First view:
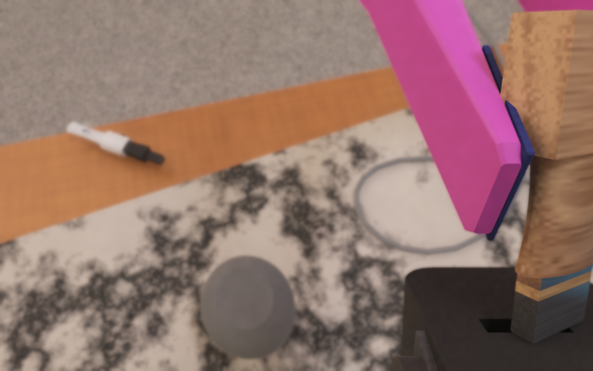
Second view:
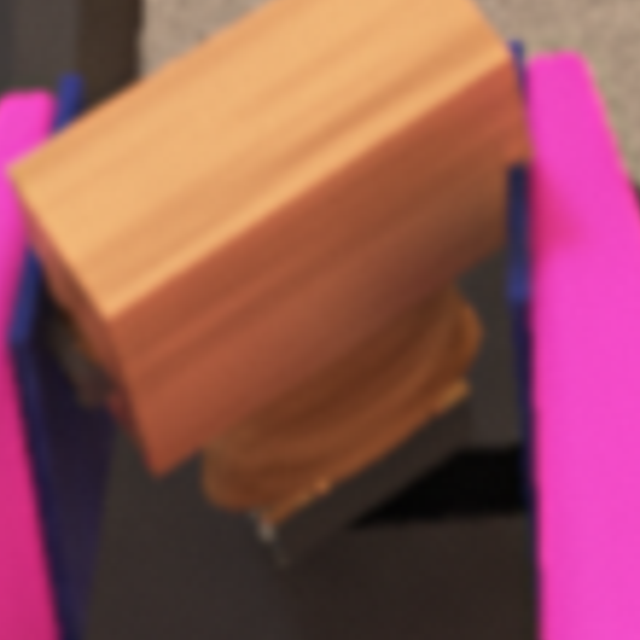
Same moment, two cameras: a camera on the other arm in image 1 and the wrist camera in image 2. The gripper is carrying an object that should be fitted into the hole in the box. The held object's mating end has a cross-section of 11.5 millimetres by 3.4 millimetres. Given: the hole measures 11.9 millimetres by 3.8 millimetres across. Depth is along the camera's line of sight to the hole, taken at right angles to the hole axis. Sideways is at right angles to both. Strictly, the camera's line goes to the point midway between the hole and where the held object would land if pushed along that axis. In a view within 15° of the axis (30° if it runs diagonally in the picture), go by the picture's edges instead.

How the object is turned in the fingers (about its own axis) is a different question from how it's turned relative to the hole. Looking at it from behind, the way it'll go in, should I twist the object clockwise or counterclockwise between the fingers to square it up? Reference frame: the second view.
clockwise
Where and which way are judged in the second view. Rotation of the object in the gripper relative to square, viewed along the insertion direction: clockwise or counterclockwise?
Counterclockwise
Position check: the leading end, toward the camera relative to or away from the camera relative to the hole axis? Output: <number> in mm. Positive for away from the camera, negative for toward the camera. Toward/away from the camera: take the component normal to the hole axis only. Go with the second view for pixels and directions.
+1.3
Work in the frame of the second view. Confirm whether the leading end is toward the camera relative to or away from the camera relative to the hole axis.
Away
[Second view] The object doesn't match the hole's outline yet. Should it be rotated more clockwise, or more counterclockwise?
It should be rotated more clockwise.
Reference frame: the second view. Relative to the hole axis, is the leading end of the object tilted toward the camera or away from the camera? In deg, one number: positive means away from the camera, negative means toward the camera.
-1
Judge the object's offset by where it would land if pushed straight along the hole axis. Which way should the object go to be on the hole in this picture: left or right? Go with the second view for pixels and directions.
right
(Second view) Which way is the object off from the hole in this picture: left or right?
left
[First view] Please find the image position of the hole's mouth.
(525, 325)
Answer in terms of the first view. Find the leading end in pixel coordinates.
(547, 326)
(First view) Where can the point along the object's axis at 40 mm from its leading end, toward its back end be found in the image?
(590, 25)
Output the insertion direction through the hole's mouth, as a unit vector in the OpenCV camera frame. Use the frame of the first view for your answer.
[0.00, 0.97, 0.25]
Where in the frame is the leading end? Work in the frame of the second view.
(362, 475)
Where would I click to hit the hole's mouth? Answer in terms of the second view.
(418, 487)
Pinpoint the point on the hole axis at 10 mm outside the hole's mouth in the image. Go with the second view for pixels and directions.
(401, 418)
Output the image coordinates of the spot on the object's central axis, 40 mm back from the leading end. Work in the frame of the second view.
(265, 126)
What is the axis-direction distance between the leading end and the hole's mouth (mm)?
0.2 mm
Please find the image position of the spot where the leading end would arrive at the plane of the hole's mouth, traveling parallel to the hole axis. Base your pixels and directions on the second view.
(362, 476)
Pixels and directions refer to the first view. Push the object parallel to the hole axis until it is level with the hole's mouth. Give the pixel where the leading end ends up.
(547, 328)
